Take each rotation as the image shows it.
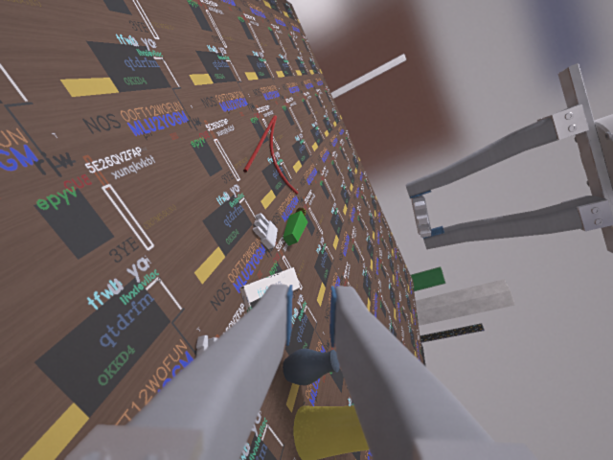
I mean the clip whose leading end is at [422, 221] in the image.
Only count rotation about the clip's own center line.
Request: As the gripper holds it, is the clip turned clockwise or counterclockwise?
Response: clockwise

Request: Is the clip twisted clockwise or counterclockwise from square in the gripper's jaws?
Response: clockwise
